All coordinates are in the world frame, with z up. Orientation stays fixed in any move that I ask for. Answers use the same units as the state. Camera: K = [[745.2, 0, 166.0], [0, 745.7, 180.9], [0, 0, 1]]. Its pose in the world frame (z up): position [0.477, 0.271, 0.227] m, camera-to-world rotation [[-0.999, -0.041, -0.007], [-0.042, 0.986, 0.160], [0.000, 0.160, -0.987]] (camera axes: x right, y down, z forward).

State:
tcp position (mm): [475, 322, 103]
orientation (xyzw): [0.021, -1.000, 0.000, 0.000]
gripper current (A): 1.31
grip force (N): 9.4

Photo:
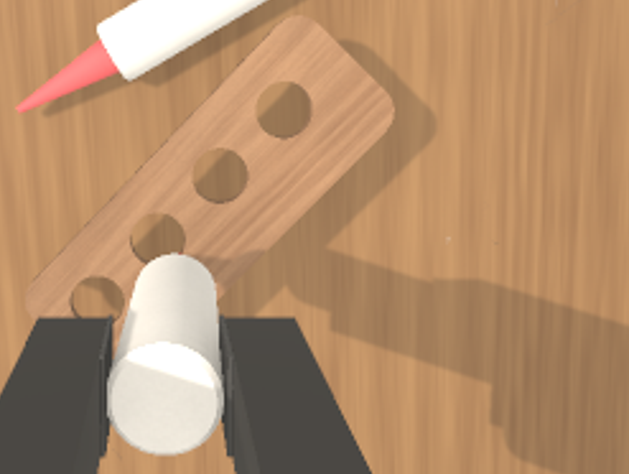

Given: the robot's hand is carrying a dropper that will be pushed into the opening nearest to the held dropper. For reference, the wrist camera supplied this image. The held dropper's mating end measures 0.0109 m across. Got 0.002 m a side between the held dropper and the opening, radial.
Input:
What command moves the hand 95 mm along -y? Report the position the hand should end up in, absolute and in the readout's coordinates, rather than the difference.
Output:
[475, 227, 103]

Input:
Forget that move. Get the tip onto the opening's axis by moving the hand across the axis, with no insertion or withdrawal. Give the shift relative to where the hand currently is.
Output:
[6, -4, 0]
